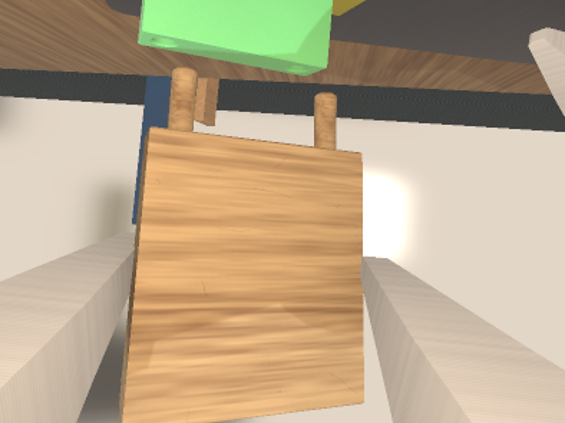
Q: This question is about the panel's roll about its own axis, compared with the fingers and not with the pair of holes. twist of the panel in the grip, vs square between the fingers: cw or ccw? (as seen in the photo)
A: cw
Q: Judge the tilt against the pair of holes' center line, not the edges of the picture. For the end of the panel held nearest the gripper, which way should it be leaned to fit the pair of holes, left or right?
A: left
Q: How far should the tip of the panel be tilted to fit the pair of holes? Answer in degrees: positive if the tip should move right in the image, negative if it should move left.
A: +2°
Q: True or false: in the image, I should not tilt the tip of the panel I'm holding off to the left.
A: True
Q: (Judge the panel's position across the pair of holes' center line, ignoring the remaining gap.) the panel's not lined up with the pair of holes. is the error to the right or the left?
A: to the right
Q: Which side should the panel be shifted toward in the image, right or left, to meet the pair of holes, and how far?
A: Left, 7.1 mm
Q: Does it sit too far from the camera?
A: No.
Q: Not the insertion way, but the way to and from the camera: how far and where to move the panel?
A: 6.8 mm farther from the camera
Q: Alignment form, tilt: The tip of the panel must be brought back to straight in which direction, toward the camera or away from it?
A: The tip must be brought back 8° toward the camera.
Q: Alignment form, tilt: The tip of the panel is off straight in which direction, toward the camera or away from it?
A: The tip is off straight by 8° away from the camera.
